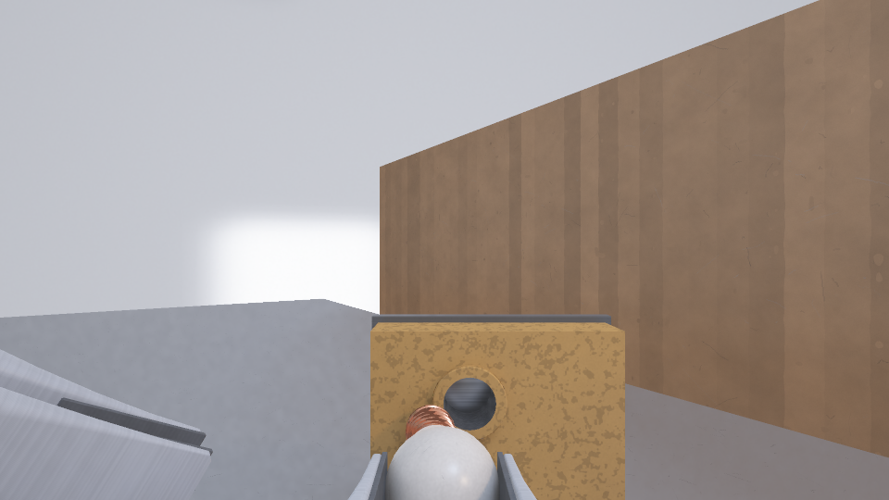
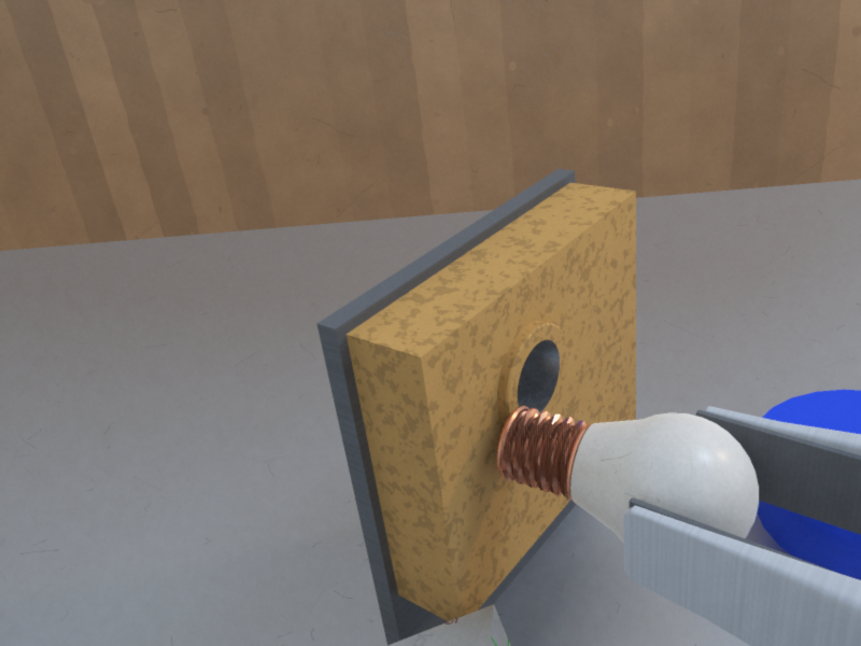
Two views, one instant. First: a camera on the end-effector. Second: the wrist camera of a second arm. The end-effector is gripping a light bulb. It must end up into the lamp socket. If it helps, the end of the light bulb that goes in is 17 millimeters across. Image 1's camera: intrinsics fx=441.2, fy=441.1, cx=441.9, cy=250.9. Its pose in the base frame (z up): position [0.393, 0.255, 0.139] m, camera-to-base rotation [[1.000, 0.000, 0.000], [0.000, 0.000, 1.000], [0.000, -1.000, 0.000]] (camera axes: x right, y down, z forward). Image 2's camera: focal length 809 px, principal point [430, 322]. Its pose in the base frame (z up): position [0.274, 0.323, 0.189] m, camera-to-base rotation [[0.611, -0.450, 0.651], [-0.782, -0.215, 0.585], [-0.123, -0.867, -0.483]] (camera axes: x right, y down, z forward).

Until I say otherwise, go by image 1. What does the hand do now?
Tilt the light bulb's back end 7° to the left and 3° toward the viewer, pivoting on its leading end. Move the light bulb 1.4 cm to the right and 0.7 cm toward the viewer. Then guide it straight in.

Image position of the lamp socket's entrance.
[469, 404]

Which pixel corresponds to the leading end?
[429, 427]

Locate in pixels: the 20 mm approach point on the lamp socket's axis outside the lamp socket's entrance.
[473, 427]

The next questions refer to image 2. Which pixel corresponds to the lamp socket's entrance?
[539, 379]

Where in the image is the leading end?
[512, 441]

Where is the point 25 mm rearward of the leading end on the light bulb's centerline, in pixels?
[623, 473]

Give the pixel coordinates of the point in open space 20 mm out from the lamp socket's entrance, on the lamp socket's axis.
[620, 403]

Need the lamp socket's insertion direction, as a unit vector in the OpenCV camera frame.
[-0.78, -0.22, 0.58]

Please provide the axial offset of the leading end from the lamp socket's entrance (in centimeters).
0.1

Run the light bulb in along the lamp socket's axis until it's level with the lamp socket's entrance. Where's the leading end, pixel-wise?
[508, 439]

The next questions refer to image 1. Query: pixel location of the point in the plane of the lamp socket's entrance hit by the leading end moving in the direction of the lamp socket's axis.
[429, 426]

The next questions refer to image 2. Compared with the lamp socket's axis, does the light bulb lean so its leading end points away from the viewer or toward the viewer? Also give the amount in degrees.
7° toward
